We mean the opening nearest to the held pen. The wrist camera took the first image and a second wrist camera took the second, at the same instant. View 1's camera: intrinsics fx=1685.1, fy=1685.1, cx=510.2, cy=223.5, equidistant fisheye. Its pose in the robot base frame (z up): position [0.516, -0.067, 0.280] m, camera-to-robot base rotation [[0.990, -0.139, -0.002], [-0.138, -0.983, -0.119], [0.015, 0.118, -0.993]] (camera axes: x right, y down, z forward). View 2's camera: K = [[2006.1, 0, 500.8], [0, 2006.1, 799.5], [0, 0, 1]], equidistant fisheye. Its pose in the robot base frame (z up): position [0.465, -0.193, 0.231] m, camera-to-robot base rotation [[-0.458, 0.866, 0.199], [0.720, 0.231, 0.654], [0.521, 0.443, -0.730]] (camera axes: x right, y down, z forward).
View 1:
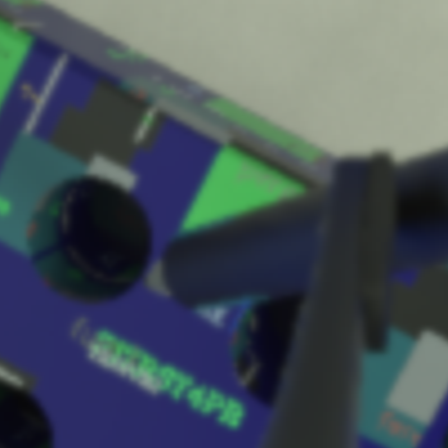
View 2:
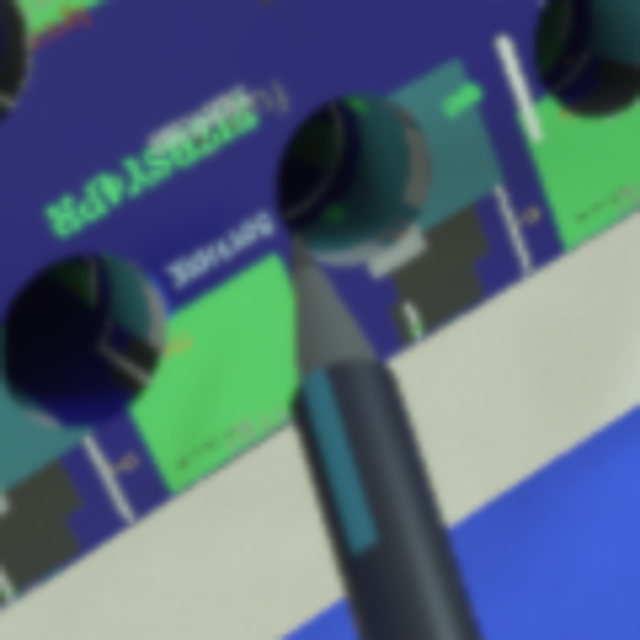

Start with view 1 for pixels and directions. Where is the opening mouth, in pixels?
(89, 240)
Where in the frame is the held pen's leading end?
(145, 282)
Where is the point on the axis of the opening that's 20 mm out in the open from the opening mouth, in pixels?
(53, 259)
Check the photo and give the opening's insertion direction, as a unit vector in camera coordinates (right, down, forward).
[-0.01, -0.12, 0.99]
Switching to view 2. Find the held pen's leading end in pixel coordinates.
(296, 241)
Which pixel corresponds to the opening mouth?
(354, 179)
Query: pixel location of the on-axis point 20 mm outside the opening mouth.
(452, 220)
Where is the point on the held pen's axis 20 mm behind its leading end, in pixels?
(344, 396)
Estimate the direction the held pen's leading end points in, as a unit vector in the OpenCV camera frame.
[-0.28, -0.87, 0.40]
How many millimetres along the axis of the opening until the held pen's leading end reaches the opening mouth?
6 mm
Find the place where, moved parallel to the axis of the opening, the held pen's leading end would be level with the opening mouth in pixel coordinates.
(269, 228)
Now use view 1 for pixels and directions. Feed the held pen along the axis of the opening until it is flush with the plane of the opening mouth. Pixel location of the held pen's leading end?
(154, 275)
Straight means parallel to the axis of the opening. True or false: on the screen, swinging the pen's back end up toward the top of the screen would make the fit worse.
True
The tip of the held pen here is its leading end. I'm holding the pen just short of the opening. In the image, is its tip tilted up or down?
Down
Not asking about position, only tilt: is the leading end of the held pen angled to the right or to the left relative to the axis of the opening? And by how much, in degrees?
32° left
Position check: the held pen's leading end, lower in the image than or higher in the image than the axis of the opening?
lower
